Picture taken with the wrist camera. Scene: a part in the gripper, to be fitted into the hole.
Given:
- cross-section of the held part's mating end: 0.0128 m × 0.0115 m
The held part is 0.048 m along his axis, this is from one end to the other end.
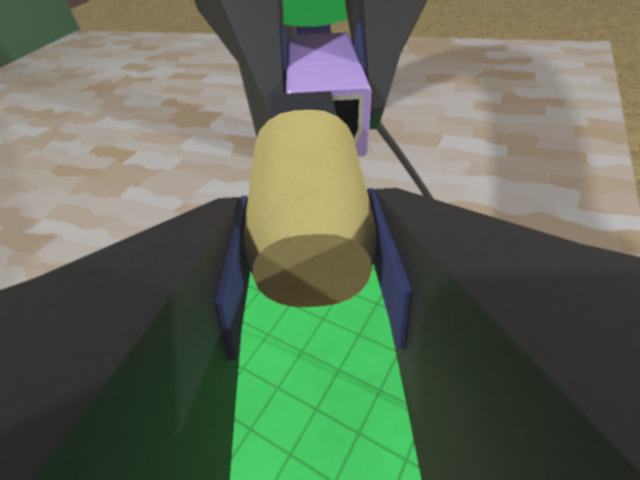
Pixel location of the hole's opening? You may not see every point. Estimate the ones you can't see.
(329, 126)

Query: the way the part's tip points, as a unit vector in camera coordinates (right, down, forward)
[-0.05, -0.67, 0.74]

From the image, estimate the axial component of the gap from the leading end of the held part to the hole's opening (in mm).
0.2 mm

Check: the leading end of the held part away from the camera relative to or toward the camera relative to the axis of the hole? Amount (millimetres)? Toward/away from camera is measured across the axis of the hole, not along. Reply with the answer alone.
Toward, 2.9 mm

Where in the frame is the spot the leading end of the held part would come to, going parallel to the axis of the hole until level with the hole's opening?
(302, 117)

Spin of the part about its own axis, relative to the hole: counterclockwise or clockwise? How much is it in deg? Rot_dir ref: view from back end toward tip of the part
0 degrees

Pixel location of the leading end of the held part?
(302, 117)

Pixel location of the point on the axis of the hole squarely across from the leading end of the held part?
(329, 126)

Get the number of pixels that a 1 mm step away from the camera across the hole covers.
4.1
